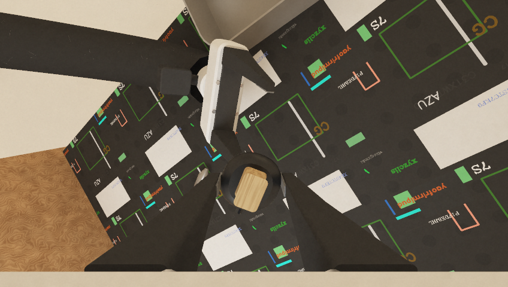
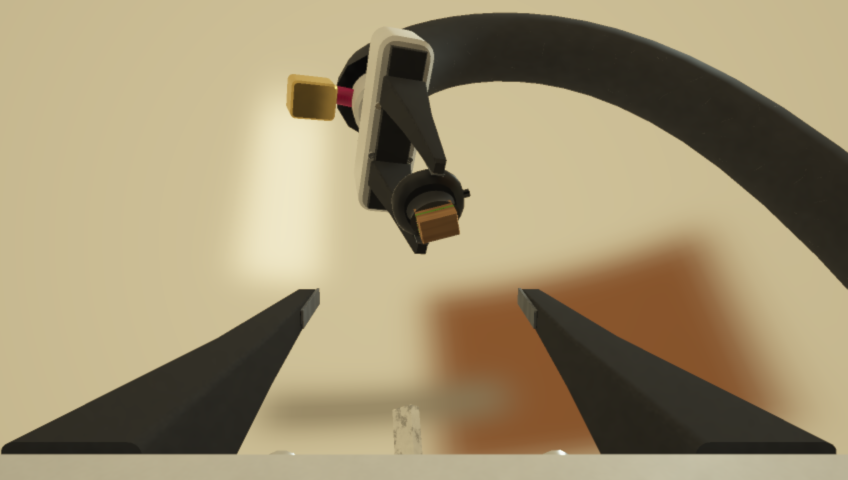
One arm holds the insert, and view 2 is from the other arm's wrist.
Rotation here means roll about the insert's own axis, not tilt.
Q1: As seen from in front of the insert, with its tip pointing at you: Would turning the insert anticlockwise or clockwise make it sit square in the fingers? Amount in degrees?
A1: 22° clockwise
